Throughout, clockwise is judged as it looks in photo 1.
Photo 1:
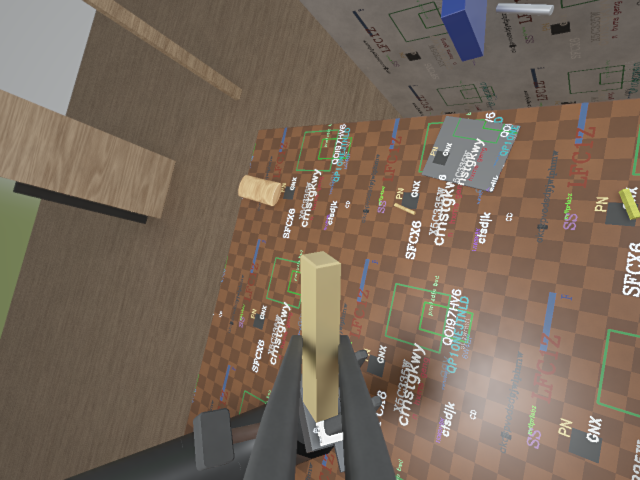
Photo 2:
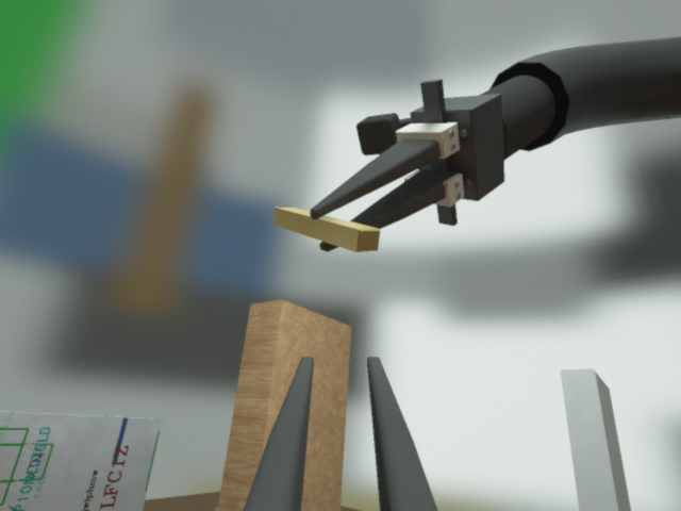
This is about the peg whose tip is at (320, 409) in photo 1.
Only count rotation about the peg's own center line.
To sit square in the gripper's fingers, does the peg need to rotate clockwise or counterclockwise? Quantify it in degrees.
26° clockwise
